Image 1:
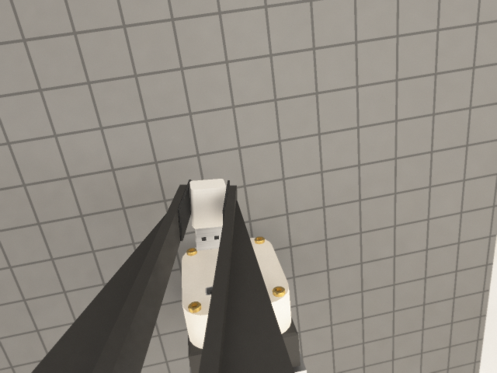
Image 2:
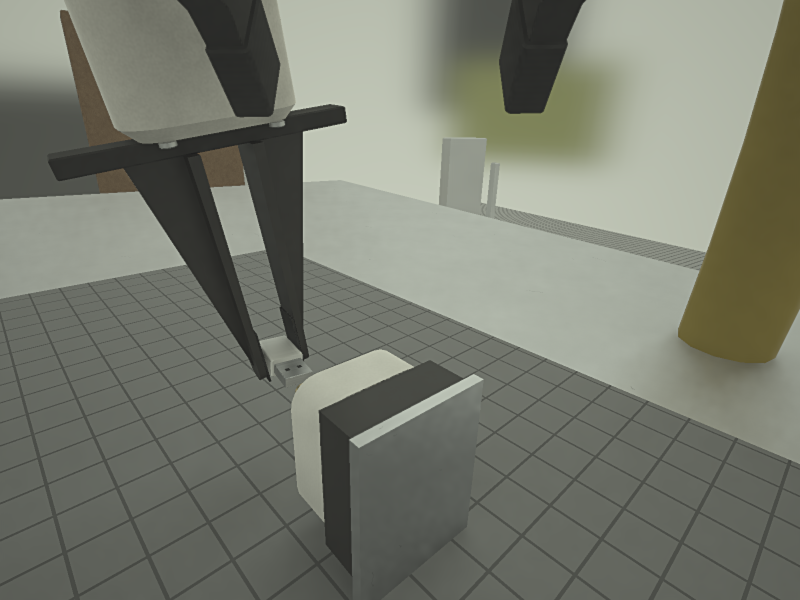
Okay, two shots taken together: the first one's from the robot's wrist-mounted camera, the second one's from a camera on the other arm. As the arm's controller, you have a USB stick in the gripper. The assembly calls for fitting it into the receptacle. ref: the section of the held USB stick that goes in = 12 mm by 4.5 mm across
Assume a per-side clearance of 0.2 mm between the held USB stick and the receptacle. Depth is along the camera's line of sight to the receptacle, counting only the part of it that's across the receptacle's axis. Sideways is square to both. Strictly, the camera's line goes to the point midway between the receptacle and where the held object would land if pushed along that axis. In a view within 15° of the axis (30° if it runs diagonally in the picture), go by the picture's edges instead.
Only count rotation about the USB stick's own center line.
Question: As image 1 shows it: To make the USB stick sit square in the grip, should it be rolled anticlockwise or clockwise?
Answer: clockwise
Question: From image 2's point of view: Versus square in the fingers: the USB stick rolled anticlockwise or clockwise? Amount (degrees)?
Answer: clockwise, 13 deg
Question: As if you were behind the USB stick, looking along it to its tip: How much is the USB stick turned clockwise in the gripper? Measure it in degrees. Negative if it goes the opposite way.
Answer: -13
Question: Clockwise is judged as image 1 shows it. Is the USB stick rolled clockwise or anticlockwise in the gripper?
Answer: anticlockwise
